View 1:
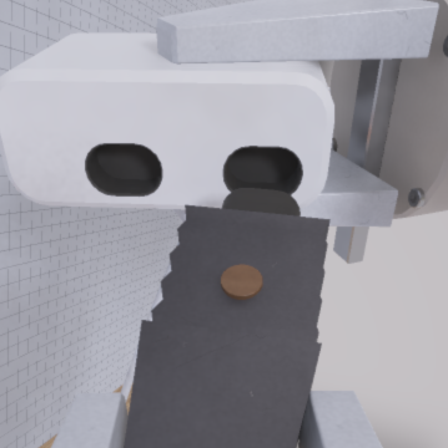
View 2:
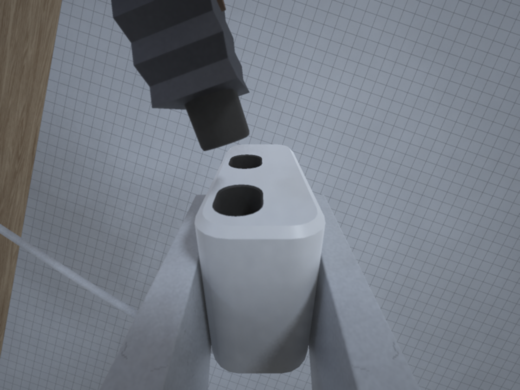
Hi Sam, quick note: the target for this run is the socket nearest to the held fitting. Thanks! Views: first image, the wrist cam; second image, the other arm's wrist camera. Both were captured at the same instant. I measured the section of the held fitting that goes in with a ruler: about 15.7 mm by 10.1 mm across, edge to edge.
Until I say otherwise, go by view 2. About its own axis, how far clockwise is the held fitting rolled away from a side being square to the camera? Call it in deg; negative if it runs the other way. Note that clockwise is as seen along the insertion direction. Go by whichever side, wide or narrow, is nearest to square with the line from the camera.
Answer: 11
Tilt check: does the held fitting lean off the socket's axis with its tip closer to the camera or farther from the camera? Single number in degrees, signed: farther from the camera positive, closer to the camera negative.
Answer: -9
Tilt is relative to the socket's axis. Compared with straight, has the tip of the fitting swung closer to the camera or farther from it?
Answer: closer
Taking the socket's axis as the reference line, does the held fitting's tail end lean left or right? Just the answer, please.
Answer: Left
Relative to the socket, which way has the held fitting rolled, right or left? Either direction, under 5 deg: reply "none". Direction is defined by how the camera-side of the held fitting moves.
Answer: none
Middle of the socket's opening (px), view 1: (262, 173)
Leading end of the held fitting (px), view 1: (261, 208)
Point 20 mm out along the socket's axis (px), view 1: (262, 212)
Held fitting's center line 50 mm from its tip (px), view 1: (217, 429)
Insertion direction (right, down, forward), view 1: [0.07, -0.63, 0.77]
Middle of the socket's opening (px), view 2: (239, 198)
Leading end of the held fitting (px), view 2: (227, 142)
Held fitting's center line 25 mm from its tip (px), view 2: (182, 12)
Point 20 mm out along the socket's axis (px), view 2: (235, 112)
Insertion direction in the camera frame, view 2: [0.00, 0.90, 0.43]
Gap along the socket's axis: 1.38 cm
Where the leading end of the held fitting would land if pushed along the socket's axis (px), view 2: (231, 198)
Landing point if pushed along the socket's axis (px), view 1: (262, 182)
